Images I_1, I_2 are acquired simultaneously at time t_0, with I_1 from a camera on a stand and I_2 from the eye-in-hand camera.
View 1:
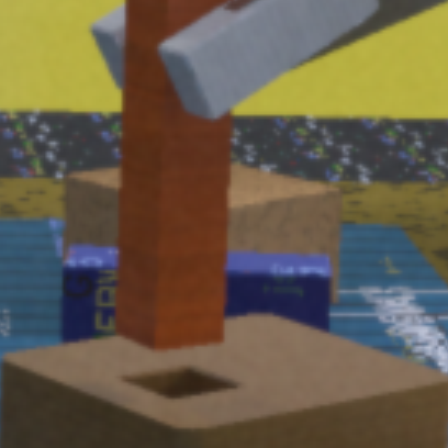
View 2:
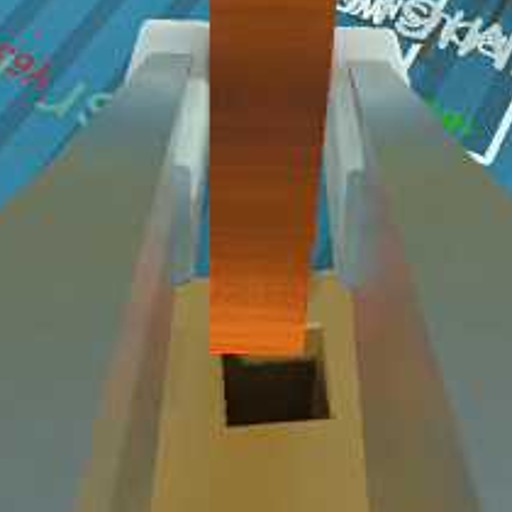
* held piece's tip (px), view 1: [168, 338]
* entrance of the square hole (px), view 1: [181, 381]
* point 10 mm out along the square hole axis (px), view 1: [183, 321]
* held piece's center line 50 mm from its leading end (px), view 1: [180, 27]
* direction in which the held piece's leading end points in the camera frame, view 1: [-0.08, 0.97, 0.21]
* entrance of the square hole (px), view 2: [274, 373]
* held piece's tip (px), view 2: [257, 313]
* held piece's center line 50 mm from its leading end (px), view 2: [269, 66]
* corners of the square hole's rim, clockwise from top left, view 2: [220, 332], [319, 325], [331, 416], [226, 424]
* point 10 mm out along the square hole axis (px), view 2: [277, 335]
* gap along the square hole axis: 8.4 mm
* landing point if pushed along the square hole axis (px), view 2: [255, 345]
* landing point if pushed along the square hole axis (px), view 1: [166, 389]

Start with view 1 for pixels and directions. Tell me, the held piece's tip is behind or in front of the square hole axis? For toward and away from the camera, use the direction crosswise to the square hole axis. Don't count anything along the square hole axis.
in front

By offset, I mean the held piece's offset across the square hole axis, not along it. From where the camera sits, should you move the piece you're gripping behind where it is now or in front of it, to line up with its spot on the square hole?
Behind

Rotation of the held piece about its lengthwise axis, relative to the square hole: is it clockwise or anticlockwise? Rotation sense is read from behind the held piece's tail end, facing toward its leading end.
clockwise

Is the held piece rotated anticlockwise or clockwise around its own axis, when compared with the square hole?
clockwise

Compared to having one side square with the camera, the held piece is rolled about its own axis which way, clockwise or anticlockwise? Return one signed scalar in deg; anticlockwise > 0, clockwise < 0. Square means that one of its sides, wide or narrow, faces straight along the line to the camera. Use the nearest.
31

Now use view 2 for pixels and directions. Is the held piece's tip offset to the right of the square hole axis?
no

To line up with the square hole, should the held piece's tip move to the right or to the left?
right

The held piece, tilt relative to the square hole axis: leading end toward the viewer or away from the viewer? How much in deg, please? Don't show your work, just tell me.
0°
